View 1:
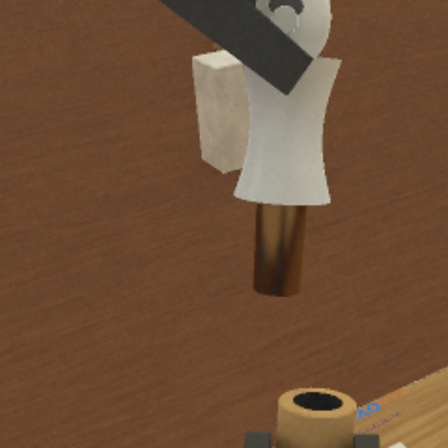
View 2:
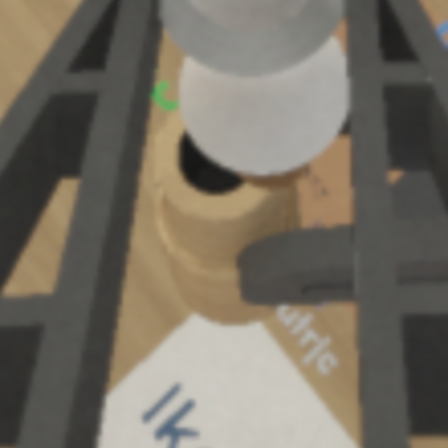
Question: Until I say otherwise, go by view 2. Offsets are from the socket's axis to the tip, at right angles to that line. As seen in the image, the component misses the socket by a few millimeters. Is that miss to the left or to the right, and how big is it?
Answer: To the right, 6.4 mm
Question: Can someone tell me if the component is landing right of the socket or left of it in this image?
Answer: It's landing right of it.
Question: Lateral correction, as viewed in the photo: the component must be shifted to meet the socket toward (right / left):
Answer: Left
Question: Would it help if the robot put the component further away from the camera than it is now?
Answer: Yes
